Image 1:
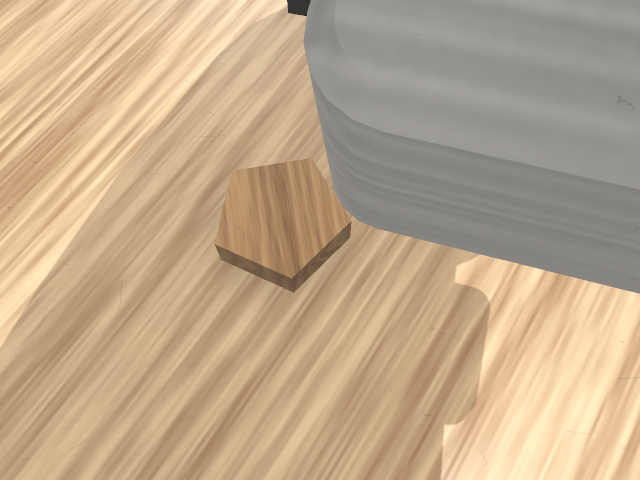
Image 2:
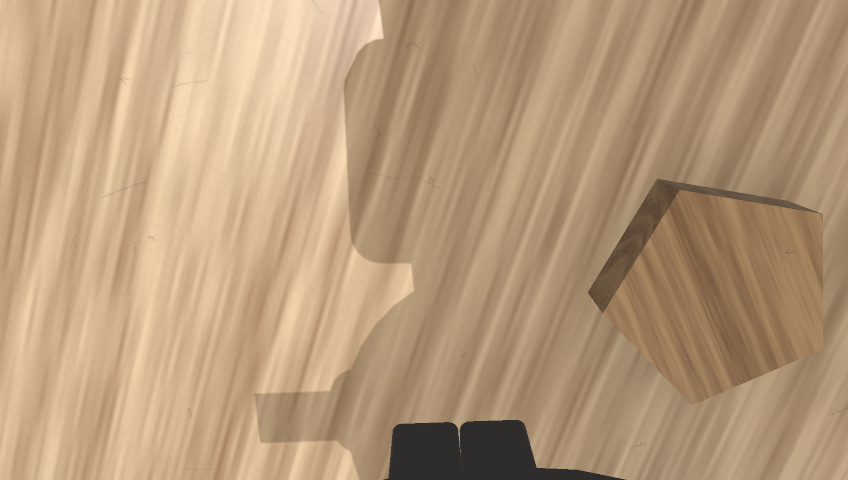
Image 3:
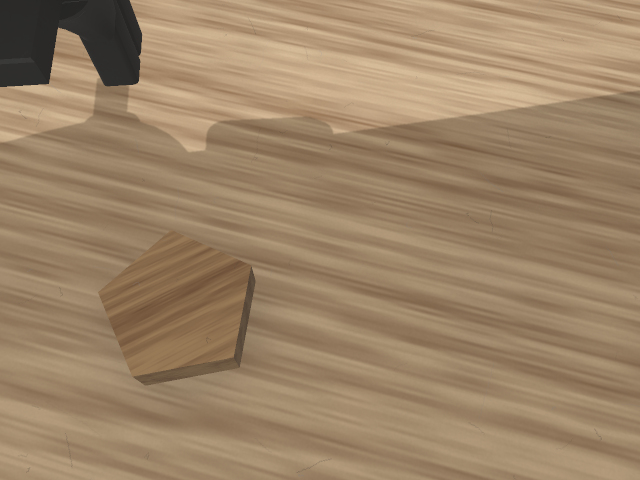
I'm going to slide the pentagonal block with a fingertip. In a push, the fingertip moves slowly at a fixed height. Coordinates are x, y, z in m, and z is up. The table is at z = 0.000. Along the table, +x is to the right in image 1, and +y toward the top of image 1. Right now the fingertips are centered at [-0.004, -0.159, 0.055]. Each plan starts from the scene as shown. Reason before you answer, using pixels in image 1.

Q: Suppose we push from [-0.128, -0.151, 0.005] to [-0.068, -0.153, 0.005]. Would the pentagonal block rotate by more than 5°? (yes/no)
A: Center of mass: [281, 221]
Path: [86, 222] to [253, 225]
Looking along the push, its line passes 0.001 m right of the center of mass.
That leaves almost no lever to turn it.
Answer: no

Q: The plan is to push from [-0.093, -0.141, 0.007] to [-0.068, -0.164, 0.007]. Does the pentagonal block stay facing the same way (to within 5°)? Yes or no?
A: Center of mass: [281, 221]
Path: [185, 192] to [252, 253]
Looking along the push, its line passes 0.015 m right of the center of mass.
Pushing on the right turns it counterclockwise.
Answer: No

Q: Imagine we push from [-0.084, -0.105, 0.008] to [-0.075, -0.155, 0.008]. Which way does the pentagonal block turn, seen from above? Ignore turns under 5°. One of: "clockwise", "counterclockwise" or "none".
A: Center of mass: [281, 221]
Path: [218, 110] to [234, 227]
Looking along the push, its line passes 0.016 m right of the center of mass.
Pushing on the right turns it counterclockwise.
Answer: counterclockwise

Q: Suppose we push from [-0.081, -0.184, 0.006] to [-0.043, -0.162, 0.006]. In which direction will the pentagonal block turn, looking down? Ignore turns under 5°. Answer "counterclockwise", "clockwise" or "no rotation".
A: Center of mass: [281, 221]
Path: [211, 311] to [327, 248]
Looking along the push, its line passes 0.017 m right of the center of mass.
Pushing on the right turns it counterclockwise.
Answer: counterclockwise

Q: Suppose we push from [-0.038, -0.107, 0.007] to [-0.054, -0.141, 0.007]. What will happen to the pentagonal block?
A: Center of mass: [281, 221]
Path: [340, 114] to [295, 193]
The line of the push goes through the center of mass.
That leaves almost no lever to turn it.
Answer: It slides along with almost no turn.
